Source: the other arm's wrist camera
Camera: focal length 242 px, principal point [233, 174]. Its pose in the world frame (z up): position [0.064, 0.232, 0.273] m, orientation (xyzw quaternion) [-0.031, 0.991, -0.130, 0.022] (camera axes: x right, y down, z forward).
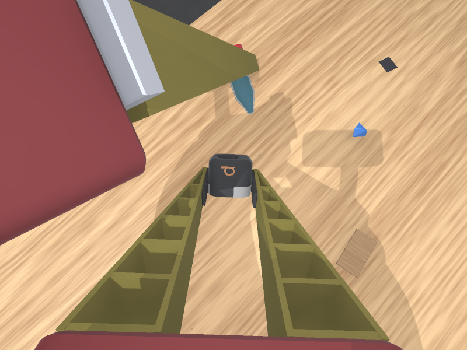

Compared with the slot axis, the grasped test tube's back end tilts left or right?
left

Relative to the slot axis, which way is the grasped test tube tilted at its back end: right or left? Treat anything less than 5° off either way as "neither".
left

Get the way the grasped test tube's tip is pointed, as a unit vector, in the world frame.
[-0.38, 0.80, -0.46]

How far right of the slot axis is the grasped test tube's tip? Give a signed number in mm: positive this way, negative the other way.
14

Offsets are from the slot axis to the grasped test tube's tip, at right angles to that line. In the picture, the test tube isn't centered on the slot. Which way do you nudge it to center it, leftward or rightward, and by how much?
Leftward, 14 mm

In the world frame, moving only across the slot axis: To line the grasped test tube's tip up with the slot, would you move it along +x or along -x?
+x

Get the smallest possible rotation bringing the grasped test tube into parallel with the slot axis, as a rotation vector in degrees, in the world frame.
[0, -11, -19]

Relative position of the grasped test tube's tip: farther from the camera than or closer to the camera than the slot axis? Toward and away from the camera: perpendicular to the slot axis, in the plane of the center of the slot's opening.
farther

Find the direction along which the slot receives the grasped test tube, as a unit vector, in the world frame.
[0.00, 0.87, -0.50]
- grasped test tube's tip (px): [251, 113]
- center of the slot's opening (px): [228, 156]
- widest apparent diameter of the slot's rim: 22 px
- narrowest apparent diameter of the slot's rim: 4 px
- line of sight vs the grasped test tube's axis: 89°
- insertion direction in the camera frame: [-0.04, 0.96, 0.26]
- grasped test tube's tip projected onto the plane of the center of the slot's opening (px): [249, 153]
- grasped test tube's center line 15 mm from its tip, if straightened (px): [252, 90]
